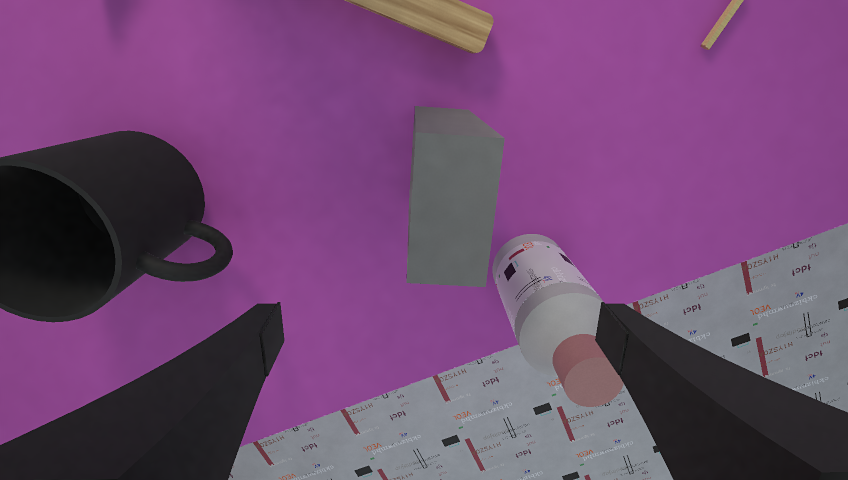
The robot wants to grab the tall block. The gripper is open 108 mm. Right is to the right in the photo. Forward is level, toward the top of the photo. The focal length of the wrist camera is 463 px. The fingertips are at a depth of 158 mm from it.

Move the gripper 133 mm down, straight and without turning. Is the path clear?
No.

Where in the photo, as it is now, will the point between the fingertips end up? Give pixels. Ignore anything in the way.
(429, 208)

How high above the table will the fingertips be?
35 mm
